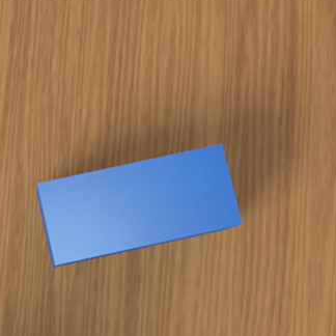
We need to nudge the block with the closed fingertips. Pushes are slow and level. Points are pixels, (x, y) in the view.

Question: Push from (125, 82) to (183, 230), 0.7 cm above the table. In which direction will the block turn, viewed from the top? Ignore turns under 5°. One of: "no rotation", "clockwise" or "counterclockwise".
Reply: clockwise
